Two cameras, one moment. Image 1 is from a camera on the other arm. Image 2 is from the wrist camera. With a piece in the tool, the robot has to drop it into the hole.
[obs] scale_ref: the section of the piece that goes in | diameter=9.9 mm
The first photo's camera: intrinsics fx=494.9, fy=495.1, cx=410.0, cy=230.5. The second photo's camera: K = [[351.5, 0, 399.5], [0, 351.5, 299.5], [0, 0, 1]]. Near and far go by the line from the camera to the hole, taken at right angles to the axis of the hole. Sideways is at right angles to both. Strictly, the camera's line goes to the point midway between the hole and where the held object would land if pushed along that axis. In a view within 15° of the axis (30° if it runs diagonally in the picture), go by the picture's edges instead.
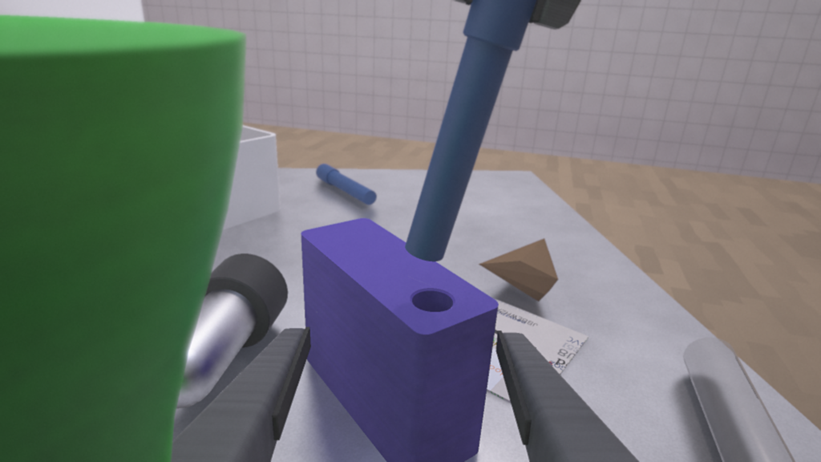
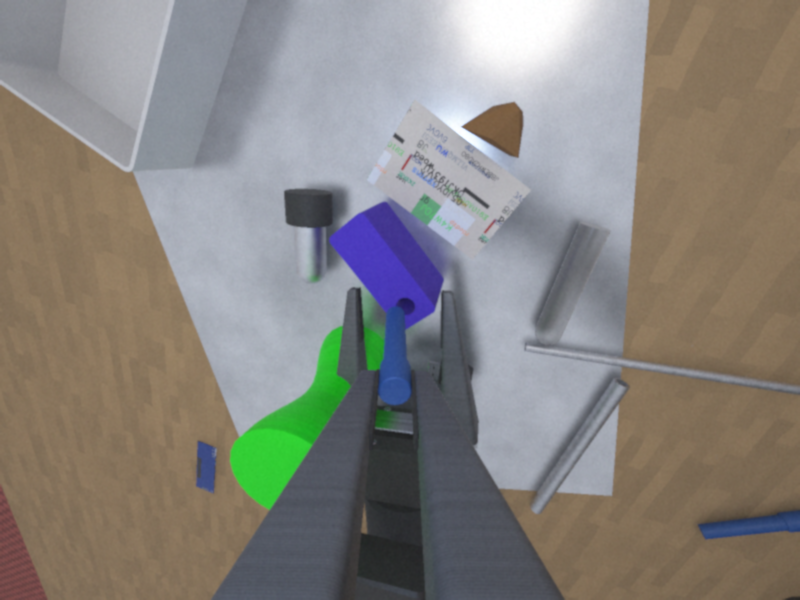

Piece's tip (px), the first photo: (424, 251)
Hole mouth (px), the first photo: (432, 299)
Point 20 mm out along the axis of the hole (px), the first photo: (437, 227)
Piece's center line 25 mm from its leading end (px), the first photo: (454, 155)
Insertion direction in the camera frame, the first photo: [-0.05, 0.91, 0.40]
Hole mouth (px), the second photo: (405, 306)
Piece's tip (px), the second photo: (395, 314)
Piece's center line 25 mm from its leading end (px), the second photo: (395, 337)
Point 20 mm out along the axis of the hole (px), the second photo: (398, 322)
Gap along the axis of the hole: 13.2 mm
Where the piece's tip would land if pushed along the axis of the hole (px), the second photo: (400, 305)
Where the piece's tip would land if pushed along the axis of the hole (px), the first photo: (421, 297)
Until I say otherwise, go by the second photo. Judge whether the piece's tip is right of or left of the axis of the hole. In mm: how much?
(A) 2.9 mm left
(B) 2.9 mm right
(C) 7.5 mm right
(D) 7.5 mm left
A
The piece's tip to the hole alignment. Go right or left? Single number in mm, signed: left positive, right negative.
-2.9
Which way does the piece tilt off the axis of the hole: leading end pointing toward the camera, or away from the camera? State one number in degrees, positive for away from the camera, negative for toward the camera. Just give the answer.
5.5
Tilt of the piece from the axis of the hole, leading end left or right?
Left
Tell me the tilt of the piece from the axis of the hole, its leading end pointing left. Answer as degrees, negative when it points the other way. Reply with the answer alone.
11.4
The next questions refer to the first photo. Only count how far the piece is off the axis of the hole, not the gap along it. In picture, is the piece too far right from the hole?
No
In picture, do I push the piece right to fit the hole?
Yes
